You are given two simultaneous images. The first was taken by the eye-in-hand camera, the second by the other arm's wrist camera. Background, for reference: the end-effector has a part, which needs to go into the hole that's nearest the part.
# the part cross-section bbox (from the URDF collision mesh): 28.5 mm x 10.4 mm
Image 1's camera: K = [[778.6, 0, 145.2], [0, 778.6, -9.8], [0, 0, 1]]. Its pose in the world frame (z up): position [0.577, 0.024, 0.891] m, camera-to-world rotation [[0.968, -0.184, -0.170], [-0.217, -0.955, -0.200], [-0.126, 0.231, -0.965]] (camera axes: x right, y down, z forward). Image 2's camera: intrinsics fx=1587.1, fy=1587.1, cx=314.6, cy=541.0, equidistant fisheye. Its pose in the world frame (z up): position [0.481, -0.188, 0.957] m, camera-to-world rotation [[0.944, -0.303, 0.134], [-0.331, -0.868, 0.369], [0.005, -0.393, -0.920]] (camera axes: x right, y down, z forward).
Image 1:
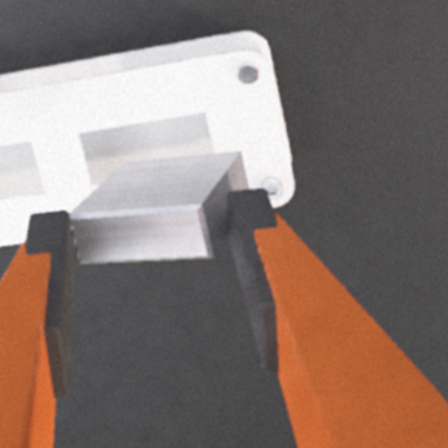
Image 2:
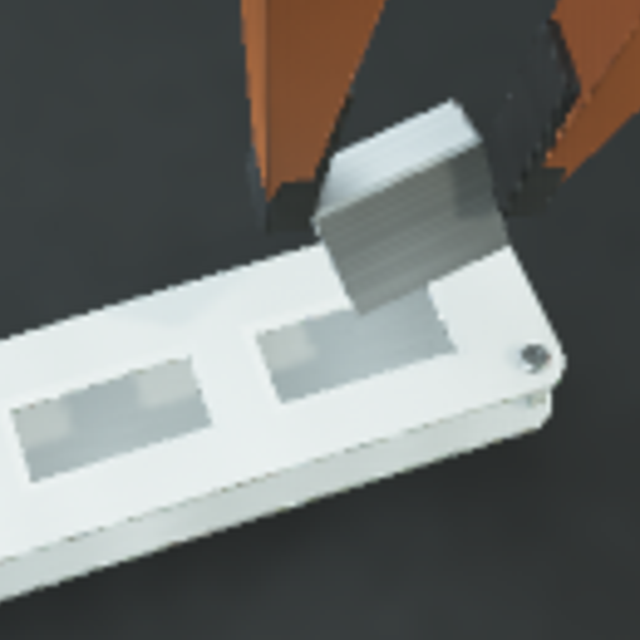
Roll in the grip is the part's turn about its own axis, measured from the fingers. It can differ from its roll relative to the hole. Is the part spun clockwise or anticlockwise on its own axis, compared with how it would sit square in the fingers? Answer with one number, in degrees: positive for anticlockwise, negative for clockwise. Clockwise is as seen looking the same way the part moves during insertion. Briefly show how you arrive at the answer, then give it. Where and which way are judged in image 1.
Across its leading end, its midline runs from (183, 158) to (191, 195)
Square in the fingers, that would run from (185, 158) to (189, 195)
So it's rolled about 8° anticlockwise
Answer: 8

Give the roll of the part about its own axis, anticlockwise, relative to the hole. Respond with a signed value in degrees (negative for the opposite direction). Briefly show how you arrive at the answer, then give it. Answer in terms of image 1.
Across its leading end, its midline runs from (183, 158) to (191, 195)
Matched to the hole, that would run from (183, 158) to (190, 195)
So it's rolled about 2° anticlockwise
Answer: 2

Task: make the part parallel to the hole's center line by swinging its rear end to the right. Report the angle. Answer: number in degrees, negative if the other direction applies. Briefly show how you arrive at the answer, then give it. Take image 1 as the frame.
Leading end at (187, 176)
30 mm back along its center line: (137, 236)
If it were straight, that would be at (175, 250)
The difference has a component of 40.7 px to the left
At about 5.3 px/mm, that's 40.7 / 5.3 = 7.7 mm
Its rear end leans asin(7.7 / 30) = 15° that way, so its leading end points to the right
Answer: 15

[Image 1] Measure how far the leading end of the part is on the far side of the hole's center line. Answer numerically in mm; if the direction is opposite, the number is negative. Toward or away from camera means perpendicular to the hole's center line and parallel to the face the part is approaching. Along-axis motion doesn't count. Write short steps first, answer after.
Image 1: leading end at (187, 176), hole at (146, 151)
Image 2: leading end at (422, 262), hole at (355, 340)
Let g be the gap along the axis, d the offset away from image 1's camera, and s the offset to the right in image 1
s ≈ 10.7 mm
In image 1 it looks 2.8 mm out along the axis: 0.44 g + 0.9 d - 0.05 s = 2.8
In image 2 it looks 13.9 mm out along the axis: 0.51 g - 0.86 d - 0.02 s = 13.9
Solving: g = 18.6 mm, d = -5.4 mm
Answer: -5.4
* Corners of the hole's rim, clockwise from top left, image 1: (76, 134), (205, 112), (218, 169), (90, 188)
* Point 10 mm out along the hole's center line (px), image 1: (141, 169)
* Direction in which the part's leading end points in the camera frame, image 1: [0.37, -0.16, 0.92]
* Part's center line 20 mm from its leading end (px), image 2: (398, 193)
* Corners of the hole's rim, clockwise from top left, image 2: (252, 332), (426, 280), (457, 348), (280, 402)
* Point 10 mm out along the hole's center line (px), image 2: (356, 311)
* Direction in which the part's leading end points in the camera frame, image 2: [0.25, 0.41, 0.88]
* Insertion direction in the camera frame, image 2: [0.00, 0.39, 0.92]
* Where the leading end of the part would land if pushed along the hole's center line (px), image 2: (416, 319)
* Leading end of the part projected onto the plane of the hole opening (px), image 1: (192, 142)

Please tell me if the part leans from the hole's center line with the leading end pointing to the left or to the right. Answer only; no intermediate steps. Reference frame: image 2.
Right

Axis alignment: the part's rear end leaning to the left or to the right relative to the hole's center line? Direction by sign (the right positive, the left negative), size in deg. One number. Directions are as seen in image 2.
-15
